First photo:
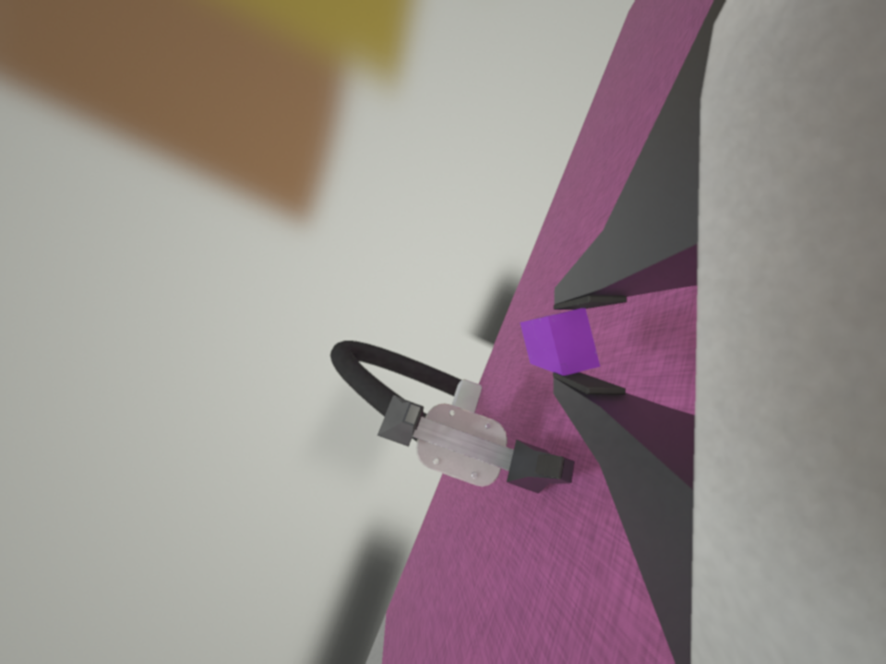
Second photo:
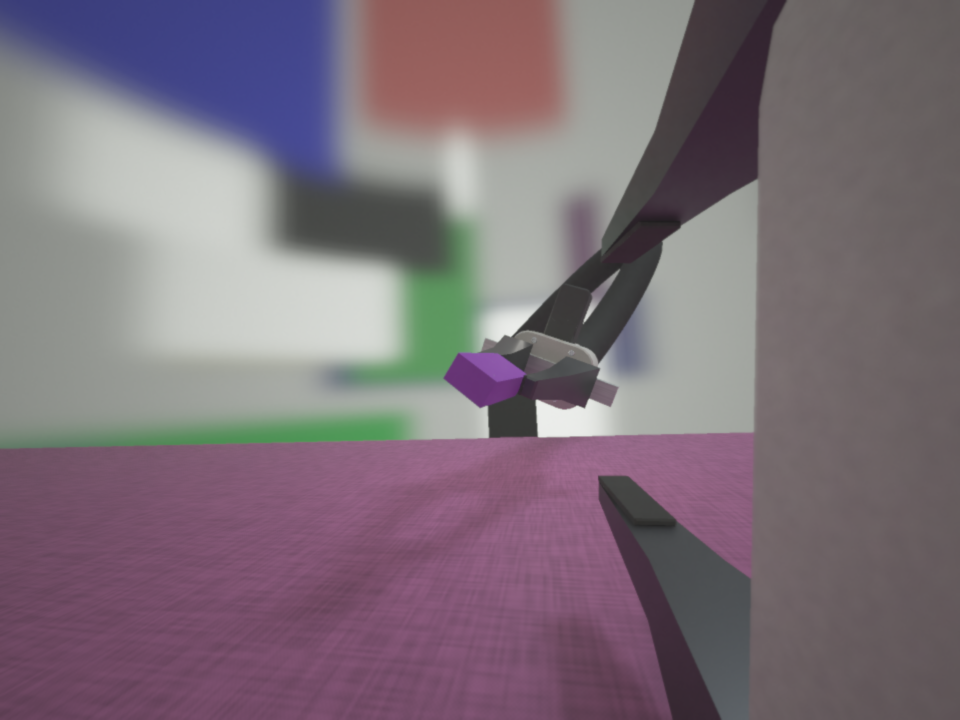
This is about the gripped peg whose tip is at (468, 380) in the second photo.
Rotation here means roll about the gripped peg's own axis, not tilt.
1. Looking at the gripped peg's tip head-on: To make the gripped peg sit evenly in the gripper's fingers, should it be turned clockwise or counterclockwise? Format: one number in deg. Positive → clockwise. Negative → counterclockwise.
-14
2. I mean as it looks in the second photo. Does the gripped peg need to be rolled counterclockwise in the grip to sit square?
Yes
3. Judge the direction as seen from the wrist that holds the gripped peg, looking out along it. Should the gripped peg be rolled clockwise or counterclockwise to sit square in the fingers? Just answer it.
Clockwise
